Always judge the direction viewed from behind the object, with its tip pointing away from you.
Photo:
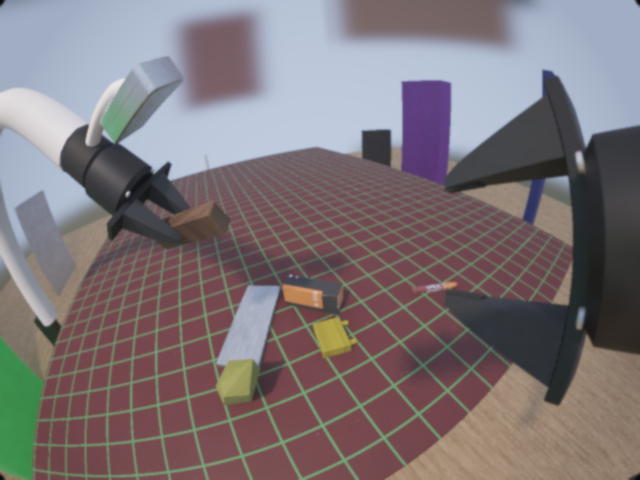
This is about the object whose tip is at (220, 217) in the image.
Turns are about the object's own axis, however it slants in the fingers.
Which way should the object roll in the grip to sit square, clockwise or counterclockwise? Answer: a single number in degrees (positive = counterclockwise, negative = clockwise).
10
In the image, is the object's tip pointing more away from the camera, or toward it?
toward
